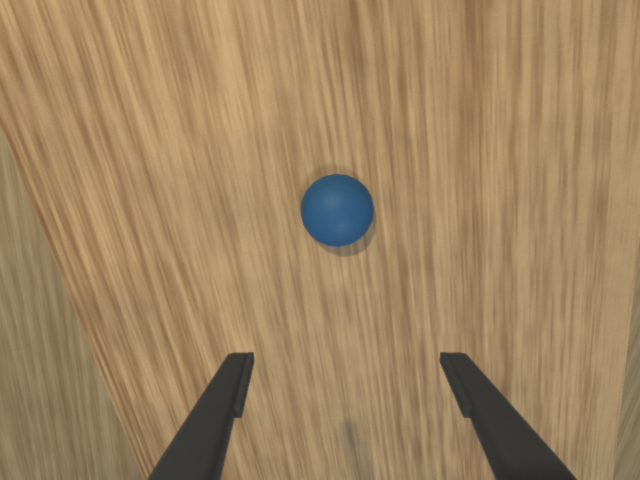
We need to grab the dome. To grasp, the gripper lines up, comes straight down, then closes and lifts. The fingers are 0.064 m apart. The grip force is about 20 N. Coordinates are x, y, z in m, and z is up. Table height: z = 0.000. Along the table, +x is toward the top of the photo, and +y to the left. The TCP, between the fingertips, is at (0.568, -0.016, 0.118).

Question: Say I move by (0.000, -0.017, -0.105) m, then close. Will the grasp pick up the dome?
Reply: No.

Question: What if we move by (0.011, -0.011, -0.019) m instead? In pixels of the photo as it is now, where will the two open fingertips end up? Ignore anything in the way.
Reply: (287, 301) and (457, 301)

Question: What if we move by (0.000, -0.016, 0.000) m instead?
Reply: (301, 356) and (486, 356)

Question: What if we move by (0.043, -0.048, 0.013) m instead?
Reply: (411, 255) and (638, 255)
